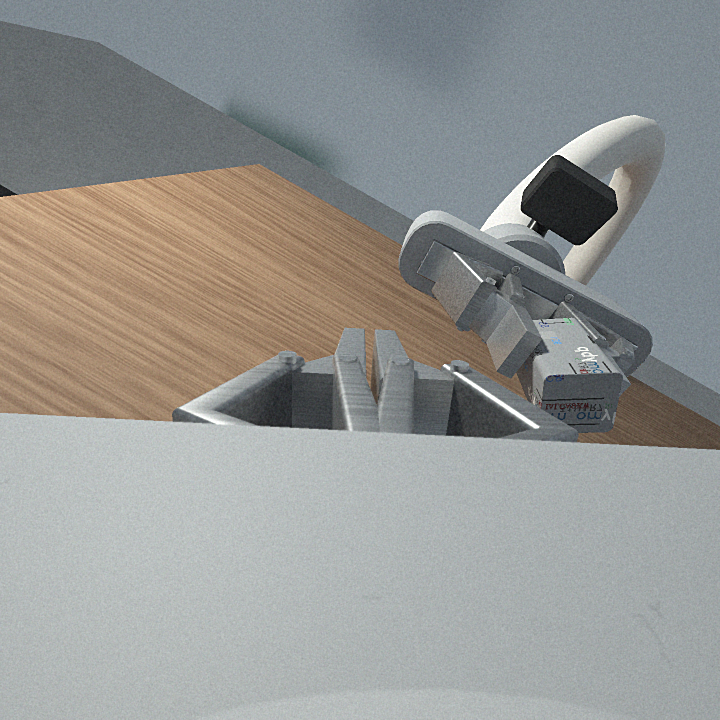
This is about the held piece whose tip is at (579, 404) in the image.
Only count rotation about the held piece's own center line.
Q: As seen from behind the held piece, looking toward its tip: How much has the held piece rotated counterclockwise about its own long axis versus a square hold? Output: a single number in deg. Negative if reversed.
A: -32
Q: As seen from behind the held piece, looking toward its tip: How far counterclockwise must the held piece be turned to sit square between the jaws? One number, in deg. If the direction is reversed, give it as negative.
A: 32
